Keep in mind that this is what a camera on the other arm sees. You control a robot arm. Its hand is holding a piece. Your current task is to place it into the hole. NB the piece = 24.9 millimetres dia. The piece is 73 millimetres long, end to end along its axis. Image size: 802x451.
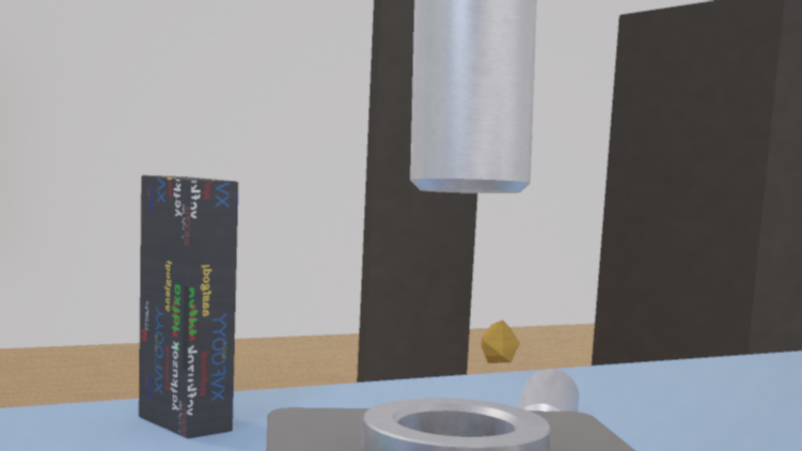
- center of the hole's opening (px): (457, 419)
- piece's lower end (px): (470, 191)
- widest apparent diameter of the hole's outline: 117 px
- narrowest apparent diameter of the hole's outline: 30 px
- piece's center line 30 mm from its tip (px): (474, 43)
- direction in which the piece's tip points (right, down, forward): [-0.03, 1.00, 0.09]
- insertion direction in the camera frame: [-0.06, 0.99, 0.15]
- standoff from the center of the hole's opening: 48.7 mm
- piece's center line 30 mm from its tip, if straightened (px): (479, 42)
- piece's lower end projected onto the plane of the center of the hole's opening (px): (456, 419)
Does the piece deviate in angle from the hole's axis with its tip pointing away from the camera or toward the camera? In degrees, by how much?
toward, 3°
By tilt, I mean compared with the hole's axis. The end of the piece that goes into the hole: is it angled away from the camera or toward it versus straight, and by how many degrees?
Toward the camera, 3°
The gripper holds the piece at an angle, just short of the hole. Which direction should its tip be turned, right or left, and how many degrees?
Left, 2 degrees
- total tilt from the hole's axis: 4°
